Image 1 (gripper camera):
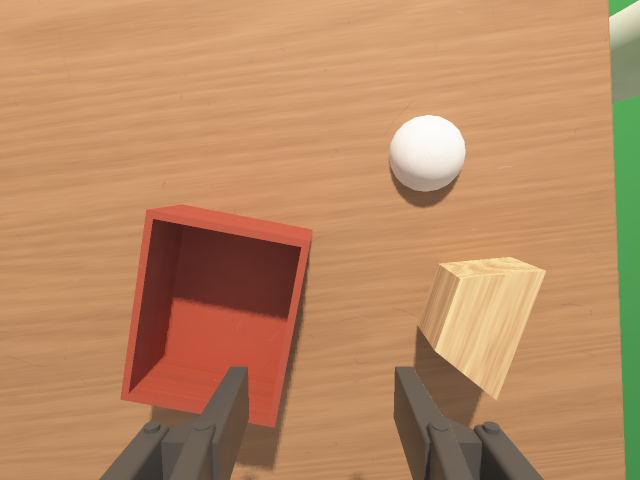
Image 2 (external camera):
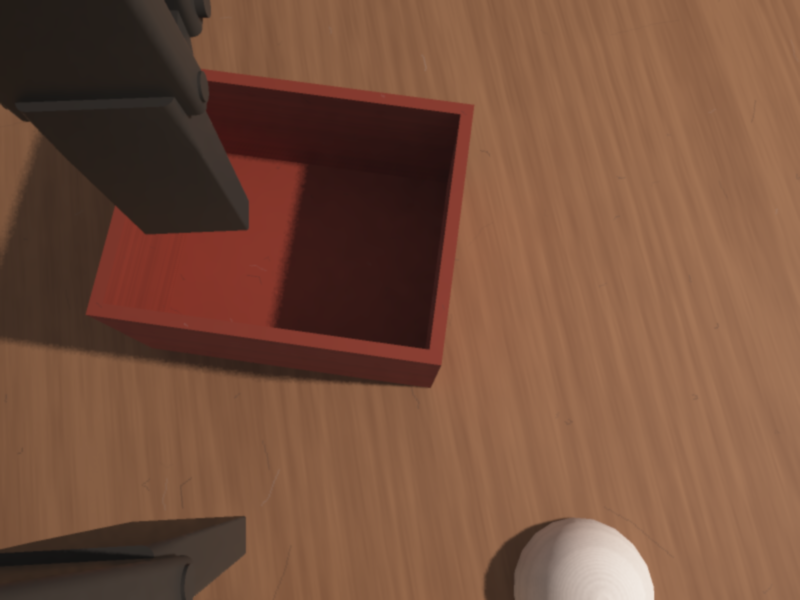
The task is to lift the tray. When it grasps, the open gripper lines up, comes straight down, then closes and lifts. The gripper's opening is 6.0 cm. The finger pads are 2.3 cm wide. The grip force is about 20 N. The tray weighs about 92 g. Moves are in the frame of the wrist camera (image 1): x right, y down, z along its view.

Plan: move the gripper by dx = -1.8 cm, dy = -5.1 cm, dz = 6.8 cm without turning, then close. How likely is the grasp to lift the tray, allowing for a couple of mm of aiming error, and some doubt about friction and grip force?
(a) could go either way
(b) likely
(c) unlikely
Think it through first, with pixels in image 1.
Open fingertips: (238, 260) and (342, 260)
Their height above the table: 3.1 cm
Way in: clear.
The fingers overlap it by 2.3 cm from their tips.
Width at the pads: 0.6 cm
Once gripped, the pads press on it head-on.
Weight: about 92 g
Center of mass: (226, 304), 5.6 cm horizontally from the middle of where it's gripped
The pads can hold that.
Answer: b

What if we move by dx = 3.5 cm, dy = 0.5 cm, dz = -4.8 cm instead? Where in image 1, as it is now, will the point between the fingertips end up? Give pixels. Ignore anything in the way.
(438, 468)

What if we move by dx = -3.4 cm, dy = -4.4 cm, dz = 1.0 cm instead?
(242, 283)

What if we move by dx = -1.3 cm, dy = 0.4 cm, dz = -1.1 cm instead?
(288, 412)

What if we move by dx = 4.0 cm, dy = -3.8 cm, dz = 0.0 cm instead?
(419, 300)

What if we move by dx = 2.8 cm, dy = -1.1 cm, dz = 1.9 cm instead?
(382, 352)

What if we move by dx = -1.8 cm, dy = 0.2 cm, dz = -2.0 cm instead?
(272, 419)

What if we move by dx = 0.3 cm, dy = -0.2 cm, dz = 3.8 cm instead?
(327, 361)

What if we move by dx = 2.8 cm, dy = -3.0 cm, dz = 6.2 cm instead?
(371, 299)
